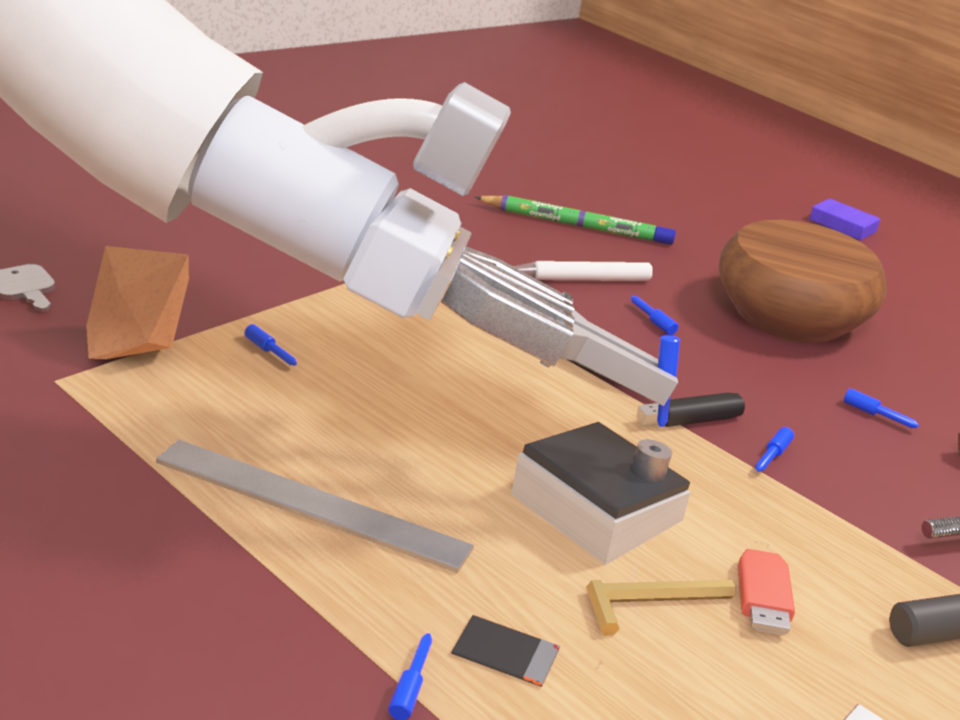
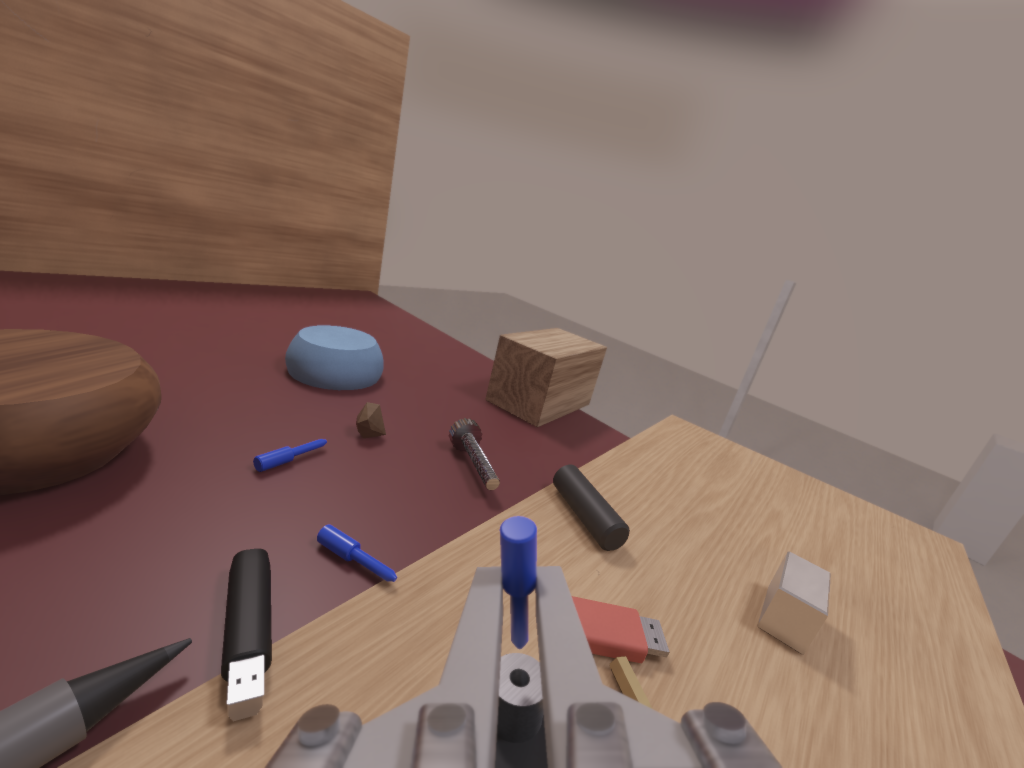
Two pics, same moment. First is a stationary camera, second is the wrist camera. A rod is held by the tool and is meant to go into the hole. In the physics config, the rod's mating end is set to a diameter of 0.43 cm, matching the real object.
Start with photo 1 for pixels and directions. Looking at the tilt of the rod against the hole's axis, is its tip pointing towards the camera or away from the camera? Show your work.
If it were straight, the rod would be seen about 64° from end-on
It's seen about 71° from end-on
Its tail end leans 71 - 64 = 7° away from the camera, so its tip points towards the camera
Final answer: towards

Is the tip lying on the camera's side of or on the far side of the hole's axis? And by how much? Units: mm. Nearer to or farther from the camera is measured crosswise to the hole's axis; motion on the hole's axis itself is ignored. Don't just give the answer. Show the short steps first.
Photo 1: tip at [661, 426], hole at [655, 448]
Photo 2: tip at [519, 645], hole at [519, 677]
Let g be the gap along the axis, d the offset away from photo 1's camera, and s the offset to the right in photo 1
s ≈ -0.3 mm
In photo 1 it looks 9.4 mm out along the axis: 0.89 g + 0.46 d = 9.4
In photo 2 it looks -1.3 mm across the axis (right is positive): -1.0 d + 0.02 s = -1.3
Solving: g = 9.9 mm, d = 1.3 mm
Final answer: far side, 1.3 mm

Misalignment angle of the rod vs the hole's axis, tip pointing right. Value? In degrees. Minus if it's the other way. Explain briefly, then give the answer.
Tip at [661, 426]
30 mm back along its center line: [668, 355]
If it were straight, that would be at [682, 361]
The difference has a component of 15.1 px left
At about 2.56 px/mm, that's 15.1 / 2.56 = 5.9 mm
Its tail end leans asin(5.9 / 30) = 11° that way, so its tip points right
Final answer: 11
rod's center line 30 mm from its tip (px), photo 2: [518, 553]
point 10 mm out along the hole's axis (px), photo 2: [525, 645]
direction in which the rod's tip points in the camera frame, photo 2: [0.02, 0.90, 0.43]
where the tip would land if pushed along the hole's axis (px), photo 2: [514, 677]
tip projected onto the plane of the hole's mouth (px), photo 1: [654, 447]

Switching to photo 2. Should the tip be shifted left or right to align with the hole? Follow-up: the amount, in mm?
right, 1.3 mm

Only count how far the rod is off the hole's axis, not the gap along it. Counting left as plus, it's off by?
1.3 mm
